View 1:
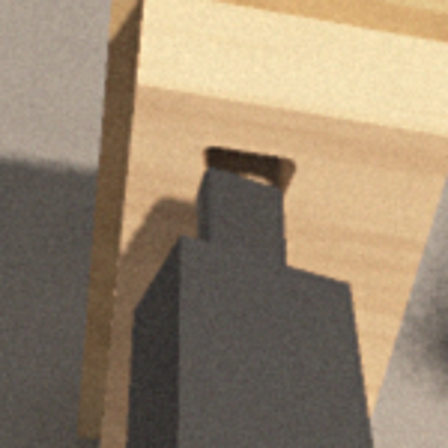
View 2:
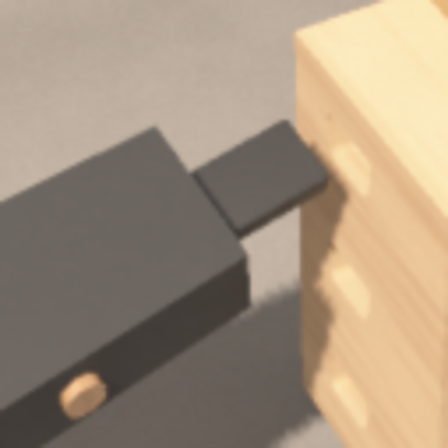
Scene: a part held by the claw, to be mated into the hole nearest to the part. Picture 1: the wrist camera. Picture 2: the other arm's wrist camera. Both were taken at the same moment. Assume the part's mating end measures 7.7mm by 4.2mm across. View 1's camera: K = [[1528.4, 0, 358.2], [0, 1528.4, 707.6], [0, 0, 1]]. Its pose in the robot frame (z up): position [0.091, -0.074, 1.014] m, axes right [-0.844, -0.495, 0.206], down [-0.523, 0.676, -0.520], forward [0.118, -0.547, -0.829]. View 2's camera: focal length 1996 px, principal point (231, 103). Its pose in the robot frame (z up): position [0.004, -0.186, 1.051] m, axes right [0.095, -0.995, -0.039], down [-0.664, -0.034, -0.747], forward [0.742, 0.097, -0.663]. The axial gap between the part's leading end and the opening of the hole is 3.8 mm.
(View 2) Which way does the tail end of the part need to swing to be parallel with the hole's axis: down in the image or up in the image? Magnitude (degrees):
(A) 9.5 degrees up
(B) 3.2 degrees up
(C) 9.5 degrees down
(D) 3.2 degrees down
A
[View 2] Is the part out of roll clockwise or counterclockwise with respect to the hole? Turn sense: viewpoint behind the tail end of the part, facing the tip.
clockwise
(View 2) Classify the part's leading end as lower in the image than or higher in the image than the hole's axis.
higher
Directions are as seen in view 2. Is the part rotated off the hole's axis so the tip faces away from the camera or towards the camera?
towards
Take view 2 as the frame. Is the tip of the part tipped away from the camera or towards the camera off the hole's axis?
towards
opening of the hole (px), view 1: (247, 175)
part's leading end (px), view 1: (236, 191)
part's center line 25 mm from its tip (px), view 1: (246, 428)
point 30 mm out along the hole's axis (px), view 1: (239, 417)
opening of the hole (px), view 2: (348, 157)
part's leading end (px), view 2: (307, 156)
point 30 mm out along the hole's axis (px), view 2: (56, 265)
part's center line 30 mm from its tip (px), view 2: (31, 315)
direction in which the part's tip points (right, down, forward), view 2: [0.84, -0.48, 0.25]
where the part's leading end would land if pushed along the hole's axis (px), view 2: (343, 143)
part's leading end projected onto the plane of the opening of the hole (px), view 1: (237, 163)
